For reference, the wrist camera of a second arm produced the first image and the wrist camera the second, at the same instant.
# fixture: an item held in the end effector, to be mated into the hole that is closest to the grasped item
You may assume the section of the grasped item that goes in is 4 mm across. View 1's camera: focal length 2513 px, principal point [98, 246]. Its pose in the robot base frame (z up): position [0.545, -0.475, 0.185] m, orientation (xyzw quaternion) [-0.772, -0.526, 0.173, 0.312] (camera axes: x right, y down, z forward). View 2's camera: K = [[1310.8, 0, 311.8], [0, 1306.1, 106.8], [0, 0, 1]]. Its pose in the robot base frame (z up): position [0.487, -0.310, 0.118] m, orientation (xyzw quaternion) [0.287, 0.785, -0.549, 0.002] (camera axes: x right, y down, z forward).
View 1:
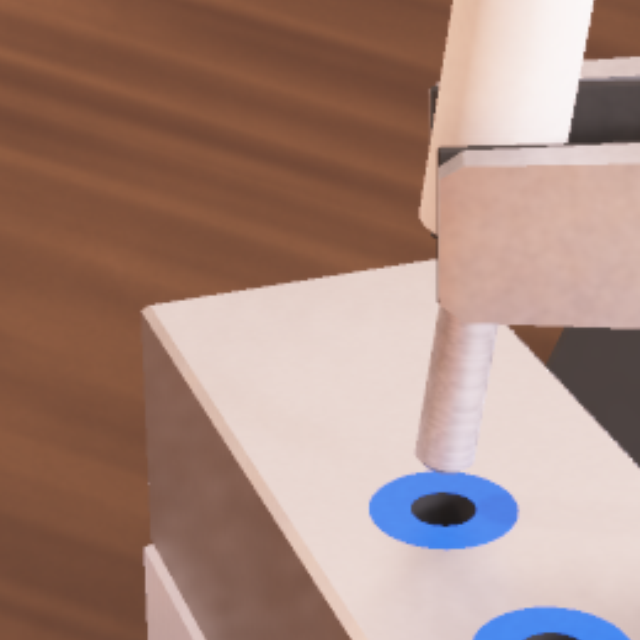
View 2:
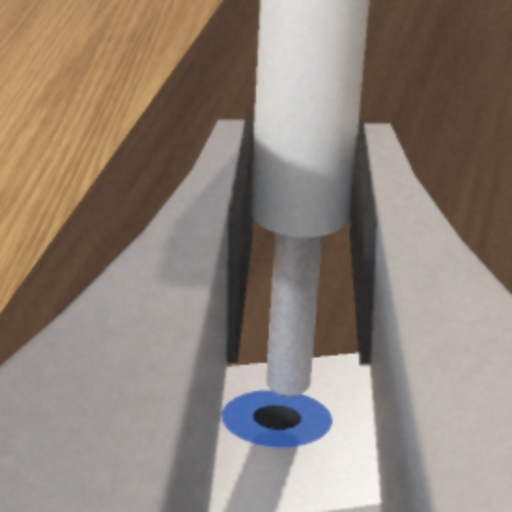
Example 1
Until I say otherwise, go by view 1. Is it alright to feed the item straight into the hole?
No. Tilt the item's back end 8° to the left, pivoting on its leading end. Shift the item 1 mm nearer to the camera. Then slide it straight in.
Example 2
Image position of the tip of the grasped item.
[443, 463]
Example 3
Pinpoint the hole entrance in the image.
[443, 509]
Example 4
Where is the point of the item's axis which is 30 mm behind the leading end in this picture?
[514, 47]
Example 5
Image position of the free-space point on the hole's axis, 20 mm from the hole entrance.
[447, 241]
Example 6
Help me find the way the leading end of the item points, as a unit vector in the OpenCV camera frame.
[-0.09, 0.90, 0.44]
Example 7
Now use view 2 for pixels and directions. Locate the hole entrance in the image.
[277, 417]
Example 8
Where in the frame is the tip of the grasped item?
[288, 387]
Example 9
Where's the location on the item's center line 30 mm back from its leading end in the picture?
[309, 81]
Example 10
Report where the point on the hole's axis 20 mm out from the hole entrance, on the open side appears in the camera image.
[290, 211]
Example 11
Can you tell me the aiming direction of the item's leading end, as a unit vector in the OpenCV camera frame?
[-0.06, 0.91, 0.41]
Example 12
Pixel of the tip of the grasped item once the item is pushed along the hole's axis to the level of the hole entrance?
[285, 418]
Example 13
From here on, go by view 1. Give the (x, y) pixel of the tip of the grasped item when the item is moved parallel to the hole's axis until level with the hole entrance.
[442, 503]
